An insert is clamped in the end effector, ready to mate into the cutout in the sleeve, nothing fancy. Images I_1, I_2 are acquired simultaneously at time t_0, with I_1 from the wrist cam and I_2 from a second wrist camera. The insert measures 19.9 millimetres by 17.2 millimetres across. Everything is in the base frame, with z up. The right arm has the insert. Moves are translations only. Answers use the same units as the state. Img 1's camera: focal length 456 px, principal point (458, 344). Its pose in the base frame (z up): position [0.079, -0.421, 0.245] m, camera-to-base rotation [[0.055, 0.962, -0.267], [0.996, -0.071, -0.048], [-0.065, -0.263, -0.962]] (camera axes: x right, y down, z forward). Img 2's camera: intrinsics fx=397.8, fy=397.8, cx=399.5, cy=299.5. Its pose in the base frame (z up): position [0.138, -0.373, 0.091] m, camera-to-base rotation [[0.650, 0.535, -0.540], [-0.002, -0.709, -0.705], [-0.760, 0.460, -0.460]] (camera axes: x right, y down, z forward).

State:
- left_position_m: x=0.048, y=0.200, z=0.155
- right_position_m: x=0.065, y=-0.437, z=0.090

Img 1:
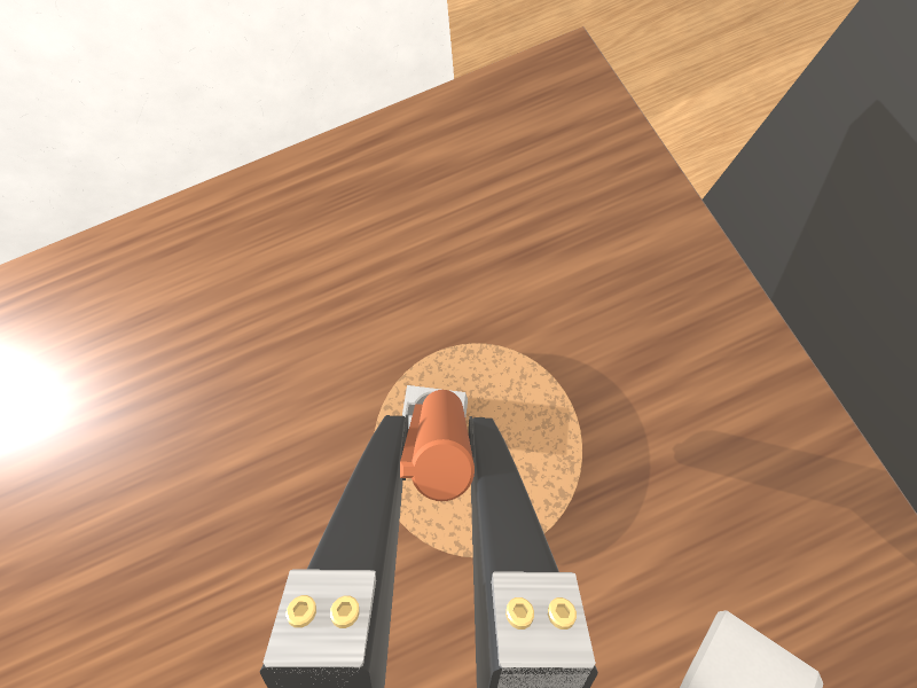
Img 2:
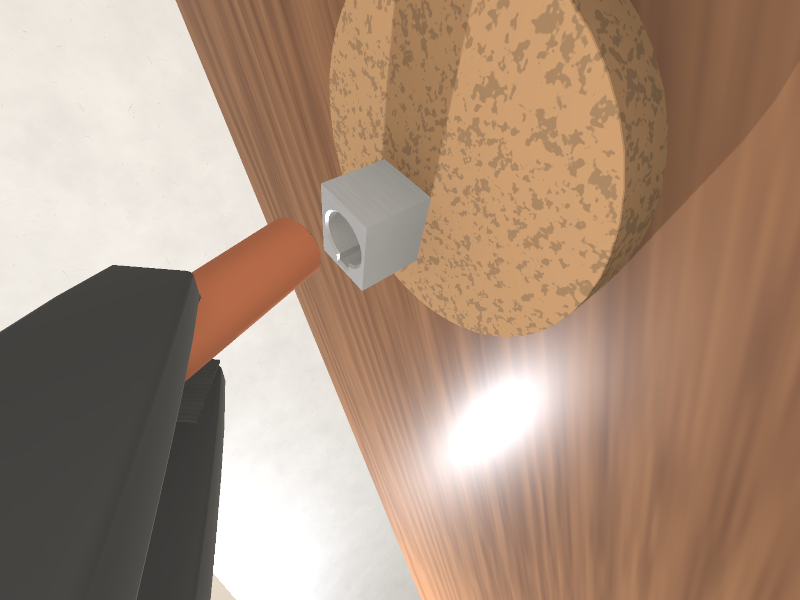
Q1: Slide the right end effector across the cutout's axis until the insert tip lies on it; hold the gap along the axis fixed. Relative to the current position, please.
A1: x=-0.001, y=-0.006, z=0.000

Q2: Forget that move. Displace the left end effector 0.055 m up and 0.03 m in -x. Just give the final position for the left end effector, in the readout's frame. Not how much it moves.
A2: x=0.018, y=0.200, z=0.210
